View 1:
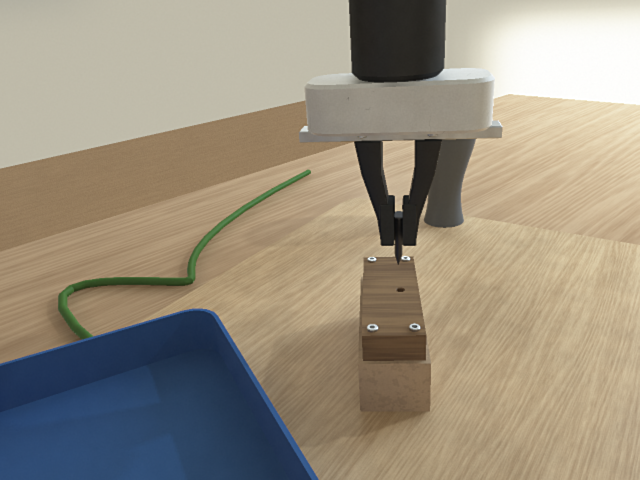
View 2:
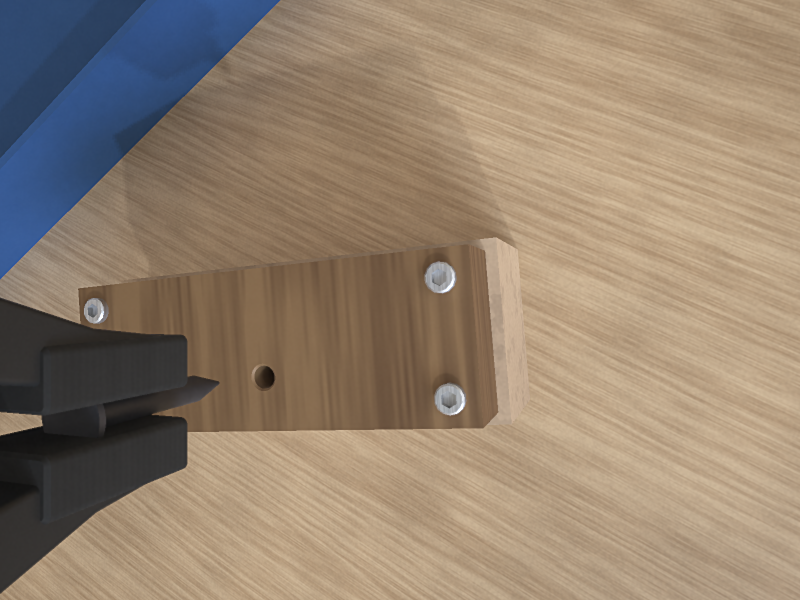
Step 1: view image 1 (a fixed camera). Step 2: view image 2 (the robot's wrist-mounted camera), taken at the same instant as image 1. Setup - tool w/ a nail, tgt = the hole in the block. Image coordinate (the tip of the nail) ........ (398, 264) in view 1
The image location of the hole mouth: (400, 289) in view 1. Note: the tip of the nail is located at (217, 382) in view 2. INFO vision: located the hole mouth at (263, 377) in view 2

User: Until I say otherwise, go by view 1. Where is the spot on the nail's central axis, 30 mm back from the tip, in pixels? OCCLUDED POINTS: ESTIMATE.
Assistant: (398, 216)

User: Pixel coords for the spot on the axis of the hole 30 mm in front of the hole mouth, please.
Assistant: (400, 243)

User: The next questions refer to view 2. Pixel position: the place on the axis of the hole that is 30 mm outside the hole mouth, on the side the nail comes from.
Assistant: (160, 401)

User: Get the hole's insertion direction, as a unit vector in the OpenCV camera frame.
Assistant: [0.33, 0.00, 0.95]

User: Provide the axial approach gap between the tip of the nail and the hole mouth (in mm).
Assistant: 16.3 mm

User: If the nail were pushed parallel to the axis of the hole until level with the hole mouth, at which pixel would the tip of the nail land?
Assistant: (266, 372)

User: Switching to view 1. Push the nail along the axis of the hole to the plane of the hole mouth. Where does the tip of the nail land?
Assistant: (398, 289)

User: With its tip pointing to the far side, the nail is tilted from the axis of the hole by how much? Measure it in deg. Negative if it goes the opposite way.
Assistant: 0

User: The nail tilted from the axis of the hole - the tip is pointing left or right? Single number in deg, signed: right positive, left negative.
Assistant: -1

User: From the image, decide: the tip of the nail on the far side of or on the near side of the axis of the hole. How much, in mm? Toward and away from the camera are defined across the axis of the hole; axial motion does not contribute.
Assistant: far side, 0.8 mm

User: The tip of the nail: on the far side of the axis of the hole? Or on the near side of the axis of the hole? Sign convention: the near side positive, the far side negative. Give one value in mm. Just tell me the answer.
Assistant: -0.8

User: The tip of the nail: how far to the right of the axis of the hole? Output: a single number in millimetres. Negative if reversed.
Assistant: -1.0

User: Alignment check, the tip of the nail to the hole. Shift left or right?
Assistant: right
